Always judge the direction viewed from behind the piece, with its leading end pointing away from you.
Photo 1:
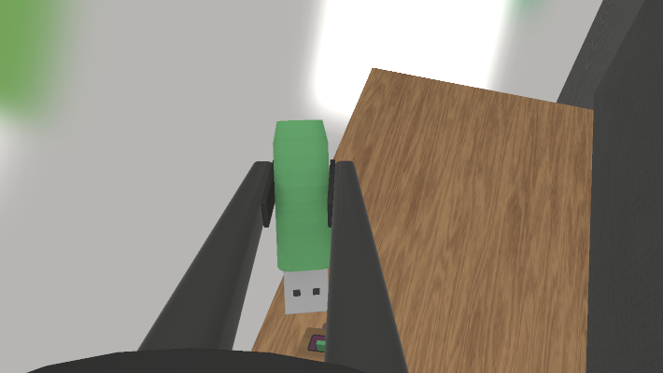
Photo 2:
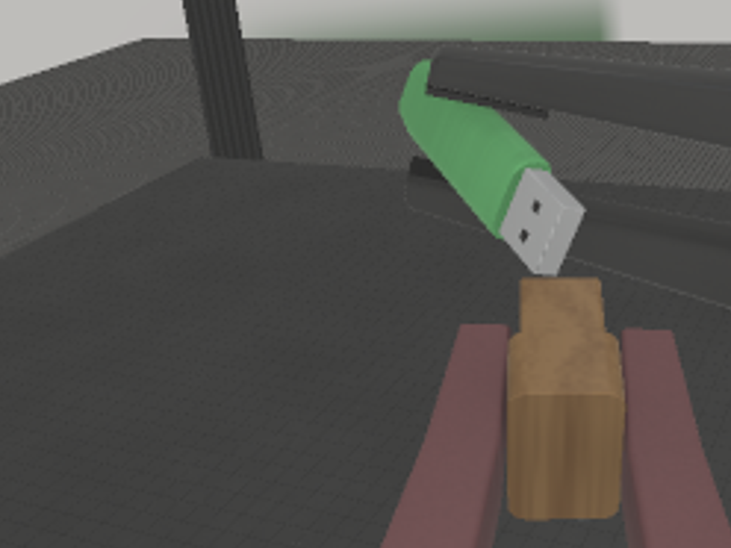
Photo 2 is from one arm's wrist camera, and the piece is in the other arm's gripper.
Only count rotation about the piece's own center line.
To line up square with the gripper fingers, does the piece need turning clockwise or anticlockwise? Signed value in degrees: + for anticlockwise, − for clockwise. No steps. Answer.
-9
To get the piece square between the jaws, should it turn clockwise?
yes
